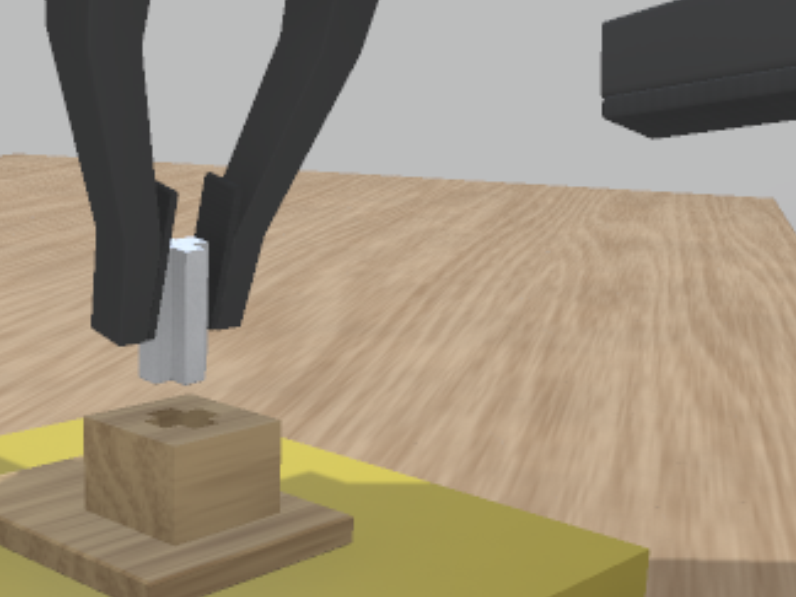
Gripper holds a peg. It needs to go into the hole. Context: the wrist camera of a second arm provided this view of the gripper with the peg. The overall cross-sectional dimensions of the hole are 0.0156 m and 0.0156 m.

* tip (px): (173, 374)
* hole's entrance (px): (182, 418)
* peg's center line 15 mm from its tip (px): (173, 305)
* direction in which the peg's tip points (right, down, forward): [-0.06, 0.92, 0.38]
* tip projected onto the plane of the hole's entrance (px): (173, 414)
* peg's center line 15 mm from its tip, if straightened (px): (172, 303)
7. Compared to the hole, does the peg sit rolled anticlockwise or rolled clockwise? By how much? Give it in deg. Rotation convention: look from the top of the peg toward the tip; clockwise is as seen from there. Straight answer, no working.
0°
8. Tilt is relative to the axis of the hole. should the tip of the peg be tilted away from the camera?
no
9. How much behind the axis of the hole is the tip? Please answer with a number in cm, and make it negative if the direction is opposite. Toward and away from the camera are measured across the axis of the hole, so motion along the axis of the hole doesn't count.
+0.25
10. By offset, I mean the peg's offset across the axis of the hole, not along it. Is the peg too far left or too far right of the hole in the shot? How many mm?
Left, 1.9 mm
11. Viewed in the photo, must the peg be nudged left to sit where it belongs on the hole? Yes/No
No
